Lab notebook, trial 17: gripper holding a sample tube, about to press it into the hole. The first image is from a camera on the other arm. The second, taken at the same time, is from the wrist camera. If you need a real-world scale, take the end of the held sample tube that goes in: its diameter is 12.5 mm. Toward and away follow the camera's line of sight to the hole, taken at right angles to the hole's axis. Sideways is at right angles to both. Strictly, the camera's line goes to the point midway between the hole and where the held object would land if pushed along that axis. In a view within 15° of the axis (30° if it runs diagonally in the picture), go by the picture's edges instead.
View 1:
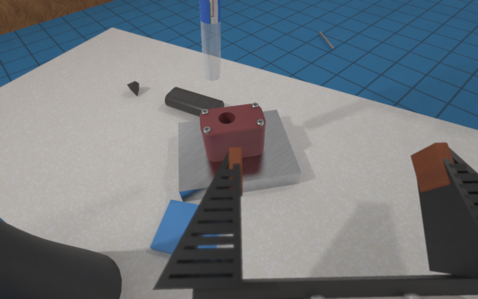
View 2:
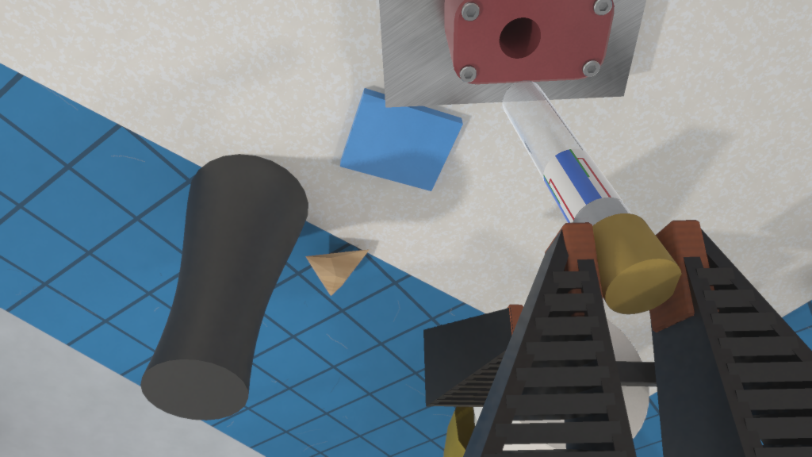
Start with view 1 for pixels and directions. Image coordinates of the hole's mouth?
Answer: [226, 117]

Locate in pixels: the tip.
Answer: [212, 76]

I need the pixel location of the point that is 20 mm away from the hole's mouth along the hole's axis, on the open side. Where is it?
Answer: [225, 100]

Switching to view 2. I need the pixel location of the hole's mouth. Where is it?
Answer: [520, 38]

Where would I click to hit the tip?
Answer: [521, 98]

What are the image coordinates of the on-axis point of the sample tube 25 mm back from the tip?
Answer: [548, 139]

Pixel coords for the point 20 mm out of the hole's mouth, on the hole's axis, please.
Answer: [531, 61]

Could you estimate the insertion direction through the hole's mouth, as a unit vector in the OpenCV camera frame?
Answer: [-0.04, -0.64, 0.77]

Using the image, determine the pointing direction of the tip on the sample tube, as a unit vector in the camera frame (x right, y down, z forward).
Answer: [-0.13, -0.63, 0.77]

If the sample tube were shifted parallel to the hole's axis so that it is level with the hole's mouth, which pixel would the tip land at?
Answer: [497, 42]

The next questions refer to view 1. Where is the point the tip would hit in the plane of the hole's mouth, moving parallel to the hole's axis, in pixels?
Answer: [217, 119]

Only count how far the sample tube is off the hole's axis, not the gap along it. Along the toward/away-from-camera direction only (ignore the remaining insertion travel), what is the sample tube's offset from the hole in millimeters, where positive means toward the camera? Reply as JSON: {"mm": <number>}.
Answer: {"mm": 1.3}

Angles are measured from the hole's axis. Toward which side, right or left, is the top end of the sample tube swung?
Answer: right

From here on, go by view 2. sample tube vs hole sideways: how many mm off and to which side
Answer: 7.6 mm, left
